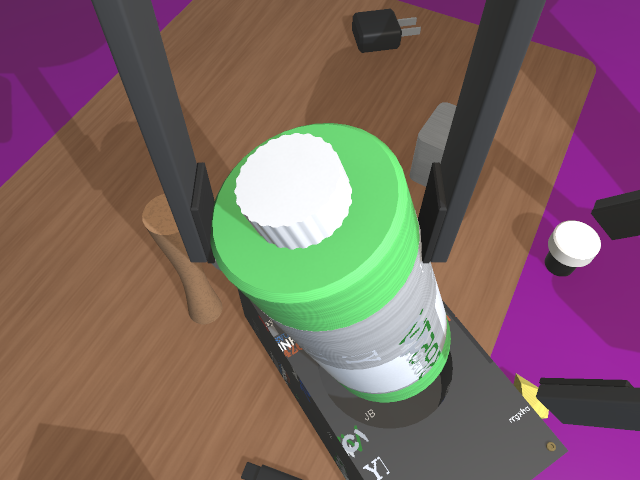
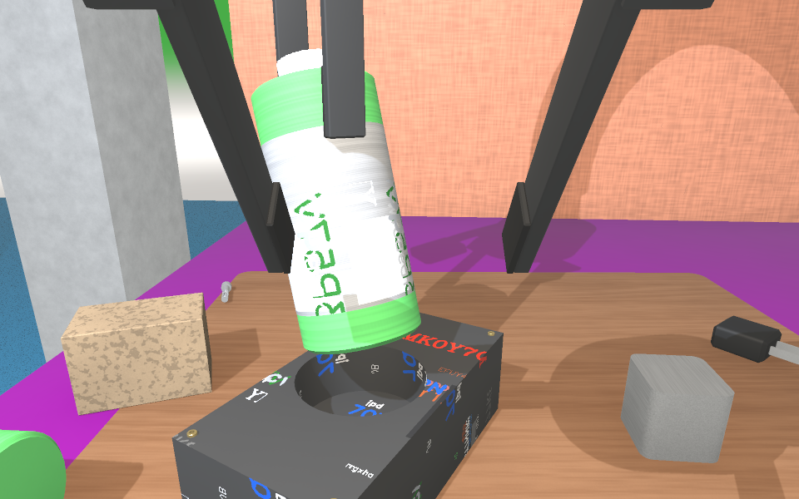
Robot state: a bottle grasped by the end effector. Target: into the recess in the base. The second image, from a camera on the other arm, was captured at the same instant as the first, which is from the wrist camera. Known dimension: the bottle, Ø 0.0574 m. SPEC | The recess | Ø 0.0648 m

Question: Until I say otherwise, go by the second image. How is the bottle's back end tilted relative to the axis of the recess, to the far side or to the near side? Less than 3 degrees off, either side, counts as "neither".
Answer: far side
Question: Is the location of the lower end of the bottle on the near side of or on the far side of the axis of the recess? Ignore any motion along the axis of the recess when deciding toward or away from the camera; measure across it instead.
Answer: far side
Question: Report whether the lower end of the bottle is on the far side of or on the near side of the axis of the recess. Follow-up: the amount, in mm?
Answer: 2 mm to the far side
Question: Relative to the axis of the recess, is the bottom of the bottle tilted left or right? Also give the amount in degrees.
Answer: 10 degrees right
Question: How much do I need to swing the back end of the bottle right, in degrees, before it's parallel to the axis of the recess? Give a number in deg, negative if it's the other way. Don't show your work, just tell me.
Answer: 10
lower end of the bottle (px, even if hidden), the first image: (386, 339)
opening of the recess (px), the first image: (385, 360)
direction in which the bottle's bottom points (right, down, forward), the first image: [0.30, 0.45, 0.84]
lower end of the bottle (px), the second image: (363, 336)
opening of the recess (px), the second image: (361, 376)
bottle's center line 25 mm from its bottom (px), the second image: (353, 285)
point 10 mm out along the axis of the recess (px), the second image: (360, 358)
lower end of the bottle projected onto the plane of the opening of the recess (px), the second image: (364, 373)
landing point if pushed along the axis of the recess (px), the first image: (382, 355)
